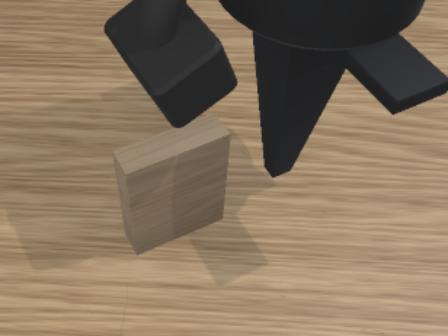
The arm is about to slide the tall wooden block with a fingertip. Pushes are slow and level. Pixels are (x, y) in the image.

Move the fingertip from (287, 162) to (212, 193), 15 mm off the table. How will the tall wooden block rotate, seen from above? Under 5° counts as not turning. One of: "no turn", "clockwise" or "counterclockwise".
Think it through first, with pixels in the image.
In the image, it goes mostly left.
The center of mass is at (173, 188). Projected to the push's height, it's at (174, 209).
The push's line passes through the center of mass.
Pushing left, through the center of mass, slides it with almost no turn.
Answer: no turn
